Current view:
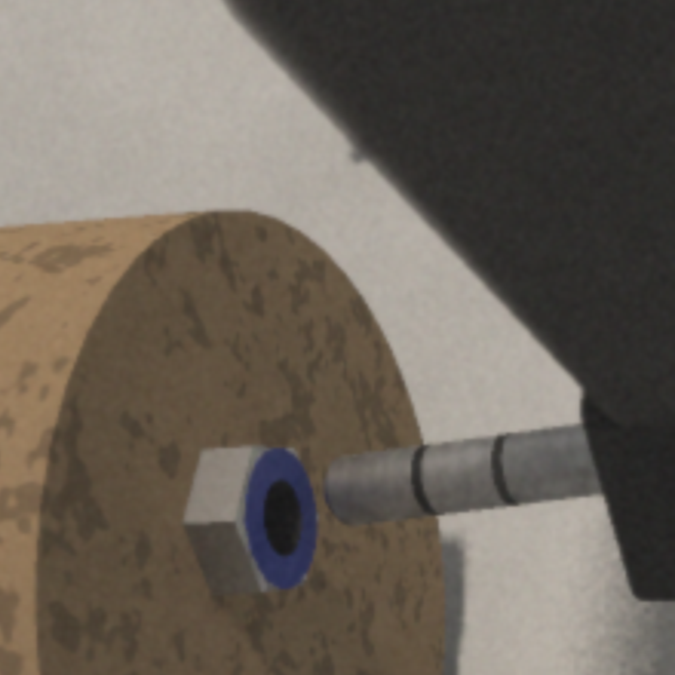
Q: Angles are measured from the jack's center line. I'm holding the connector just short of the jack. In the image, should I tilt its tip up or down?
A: Up
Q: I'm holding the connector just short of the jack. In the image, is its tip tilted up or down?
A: Down
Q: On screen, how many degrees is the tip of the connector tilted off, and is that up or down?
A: 4°, down
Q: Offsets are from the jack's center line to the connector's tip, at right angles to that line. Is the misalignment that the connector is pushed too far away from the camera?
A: Yes
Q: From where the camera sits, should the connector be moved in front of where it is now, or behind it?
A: in front
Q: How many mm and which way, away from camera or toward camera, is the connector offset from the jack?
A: 5.9 mm away from the camera.
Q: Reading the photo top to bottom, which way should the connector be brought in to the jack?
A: Toward the bottom
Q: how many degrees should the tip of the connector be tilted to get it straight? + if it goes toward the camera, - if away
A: +6°
